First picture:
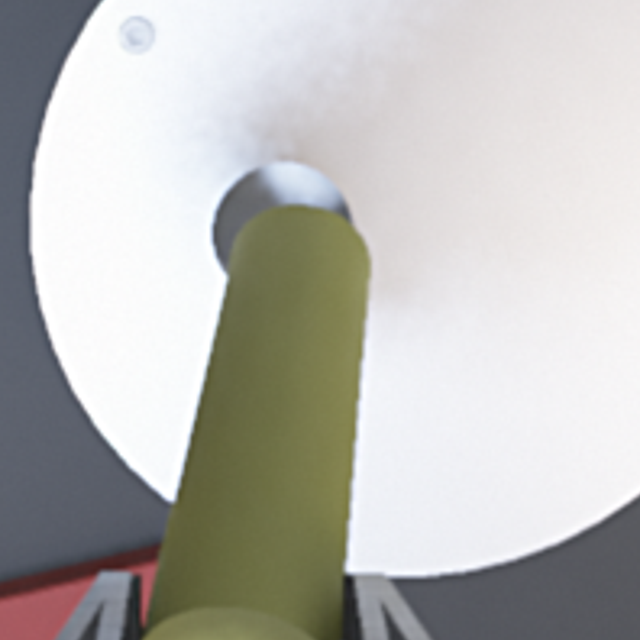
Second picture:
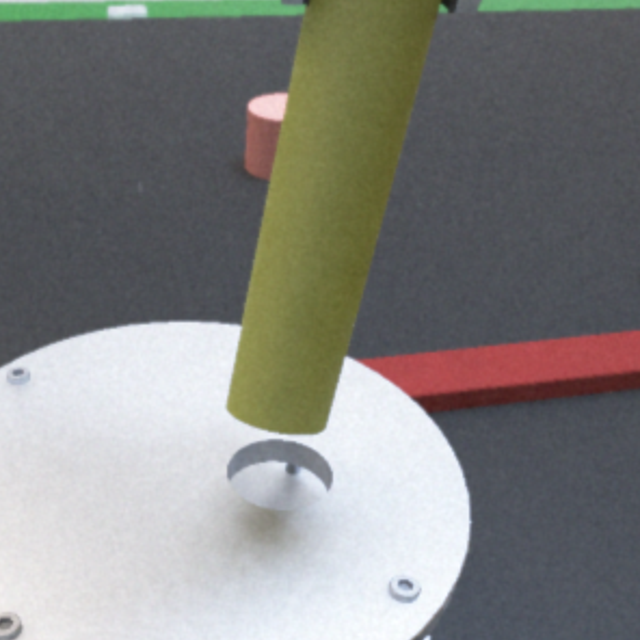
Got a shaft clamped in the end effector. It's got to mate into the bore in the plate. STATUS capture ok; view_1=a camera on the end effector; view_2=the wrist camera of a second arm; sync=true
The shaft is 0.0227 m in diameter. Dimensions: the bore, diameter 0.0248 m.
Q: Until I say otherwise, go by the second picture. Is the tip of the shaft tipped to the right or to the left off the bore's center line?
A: Left
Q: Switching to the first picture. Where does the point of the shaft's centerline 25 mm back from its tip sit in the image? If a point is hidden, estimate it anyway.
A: (286, 356)
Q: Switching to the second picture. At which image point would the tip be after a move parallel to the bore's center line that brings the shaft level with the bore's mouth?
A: (270, 468)
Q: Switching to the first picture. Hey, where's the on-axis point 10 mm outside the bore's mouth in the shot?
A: (285, 248)
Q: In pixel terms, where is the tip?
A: (300, 264)
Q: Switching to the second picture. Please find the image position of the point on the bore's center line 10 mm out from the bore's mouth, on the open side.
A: (283, 439)
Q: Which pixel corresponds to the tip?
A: (275, 415)
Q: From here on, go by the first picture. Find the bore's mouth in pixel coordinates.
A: (282, 234)
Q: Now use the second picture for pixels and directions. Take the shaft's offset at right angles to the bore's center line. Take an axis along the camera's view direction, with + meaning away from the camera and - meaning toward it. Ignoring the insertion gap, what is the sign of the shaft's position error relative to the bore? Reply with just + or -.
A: +
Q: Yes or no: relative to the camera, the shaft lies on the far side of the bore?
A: Yes
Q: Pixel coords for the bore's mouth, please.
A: (279, 472)
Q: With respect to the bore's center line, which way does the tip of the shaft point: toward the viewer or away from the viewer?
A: Toward
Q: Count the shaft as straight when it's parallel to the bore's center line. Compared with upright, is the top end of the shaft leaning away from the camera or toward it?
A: away
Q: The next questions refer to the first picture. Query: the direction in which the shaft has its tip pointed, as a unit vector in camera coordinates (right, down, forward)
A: [0.12, -0.53, 0.84]
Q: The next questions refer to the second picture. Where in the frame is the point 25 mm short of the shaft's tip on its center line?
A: (302, 301)
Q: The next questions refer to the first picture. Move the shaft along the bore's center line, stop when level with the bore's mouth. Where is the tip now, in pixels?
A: (294, 241)
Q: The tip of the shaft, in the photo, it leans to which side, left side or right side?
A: right
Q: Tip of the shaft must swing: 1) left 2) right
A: 1
